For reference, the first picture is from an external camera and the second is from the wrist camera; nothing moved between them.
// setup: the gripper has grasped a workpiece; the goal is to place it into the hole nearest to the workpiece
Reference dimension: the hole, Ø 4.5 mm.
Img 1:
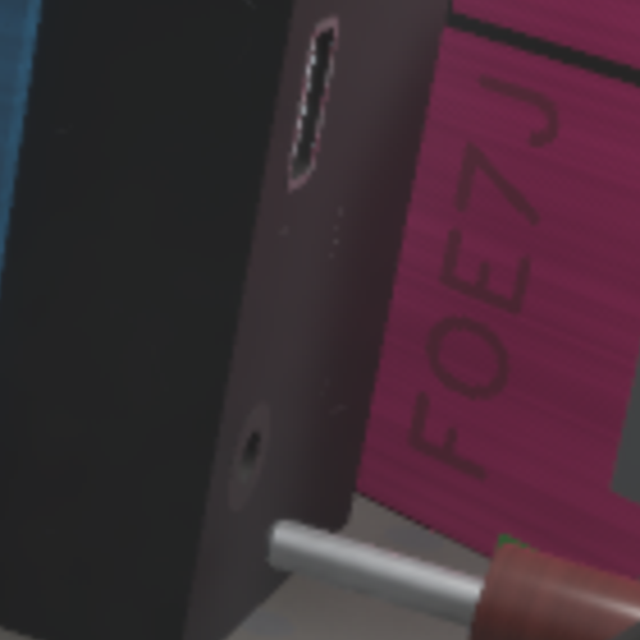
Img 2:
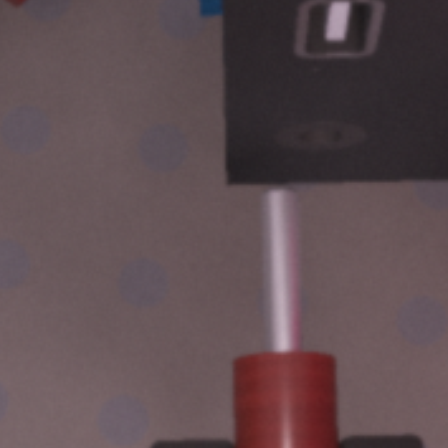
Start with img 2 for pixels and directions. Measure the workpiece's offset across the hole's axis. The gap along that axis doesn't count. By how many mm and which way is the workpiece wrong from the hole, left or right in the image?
4.4 mm left
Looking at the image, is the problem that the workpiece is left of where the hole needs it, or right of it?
It's left of it.
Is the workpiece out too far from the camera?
Yes
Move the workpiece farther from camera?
No
